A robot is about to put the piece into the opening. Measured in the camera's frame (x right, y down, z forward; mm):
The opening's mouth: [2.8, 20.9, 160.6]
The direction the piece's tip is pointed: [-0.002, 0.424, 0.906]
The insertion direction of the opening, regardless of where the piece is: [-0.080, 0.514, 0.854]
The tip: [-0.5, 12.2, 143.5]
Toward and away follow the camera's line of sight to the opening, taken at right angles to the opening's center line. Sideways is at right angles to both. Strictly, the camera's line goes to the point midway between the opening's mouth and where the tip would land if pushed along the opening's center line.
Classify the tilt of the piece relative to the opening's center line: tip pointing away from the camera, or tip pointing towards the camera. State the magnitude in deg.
away, 7°
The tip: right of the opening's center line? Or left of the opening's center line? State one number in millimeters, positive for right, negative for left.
-4.5
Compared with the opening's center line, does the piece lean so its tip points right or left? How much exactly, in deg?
right, 3°
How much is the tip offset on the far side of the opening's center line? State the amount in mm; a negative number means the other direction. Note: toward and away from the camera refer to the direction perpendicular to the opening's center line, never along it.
-2.2
